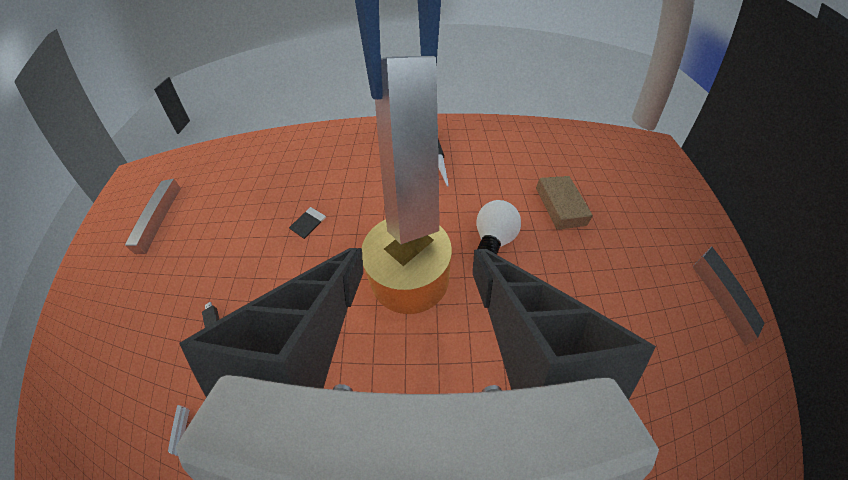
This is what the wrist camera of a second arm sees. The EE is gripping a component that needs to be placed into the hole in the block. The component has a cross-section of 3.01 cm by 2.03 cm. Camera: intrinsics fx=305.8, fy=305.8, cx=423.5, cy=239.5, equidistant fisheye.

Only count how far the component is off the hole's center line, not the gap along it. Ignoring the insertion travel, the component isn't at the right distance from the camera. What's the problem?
It's too far from the camera.

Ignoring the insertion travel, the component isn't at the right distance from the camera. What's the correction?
Bring it closer to the camera.

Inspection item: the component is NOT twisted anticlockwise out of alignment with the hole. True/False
True

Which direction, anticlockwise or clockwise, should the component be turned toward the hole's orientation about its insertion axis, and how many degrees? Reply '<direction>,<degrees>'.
anticlockwise,13

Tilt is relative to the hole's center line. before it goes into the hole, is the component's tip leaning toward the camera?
yes

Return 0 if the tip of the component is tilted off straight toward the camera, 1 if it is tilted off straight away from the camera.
0

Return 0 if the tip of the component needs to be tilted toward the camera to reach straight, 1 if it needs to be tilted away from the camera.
1

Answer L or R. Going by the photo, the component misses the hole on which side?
R

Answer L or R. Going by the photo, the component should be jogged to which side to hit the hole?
L
